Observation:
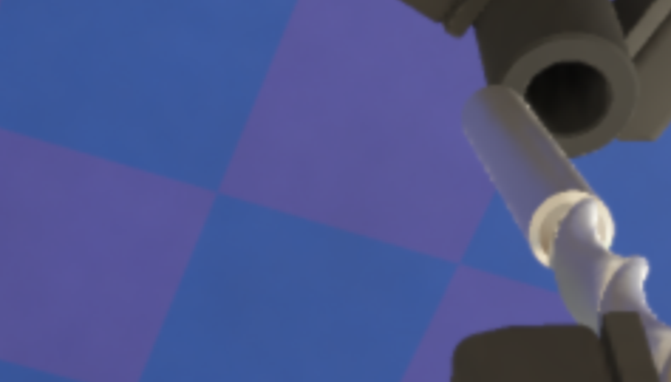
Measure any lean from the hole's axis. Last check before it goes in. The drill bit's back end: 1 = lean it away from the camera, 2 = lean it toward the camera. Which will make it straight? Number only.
1
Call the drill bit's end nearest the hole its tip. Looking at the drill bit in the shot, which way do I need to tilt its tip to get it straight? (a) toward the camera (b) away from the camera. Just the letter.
a
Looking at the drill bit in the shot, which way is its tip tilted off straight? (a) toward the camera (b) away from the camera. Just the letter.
b
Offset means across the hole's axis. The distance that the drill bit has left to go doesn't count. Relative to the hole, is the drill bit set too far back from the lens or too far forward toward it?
Too far forward toward the lens, 2.7 mm.
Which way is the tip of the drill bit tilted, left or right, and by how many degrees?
Left, 5.9 degrees
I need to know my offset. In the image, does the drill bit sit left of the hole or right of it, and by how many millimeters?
Left of it, 6.3 mm
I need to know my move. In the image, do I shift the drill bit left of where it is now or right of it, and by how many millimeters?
Right of it, 6.3 mm
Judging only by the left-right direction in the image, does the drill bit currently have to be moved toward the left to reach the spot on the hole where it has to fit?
No
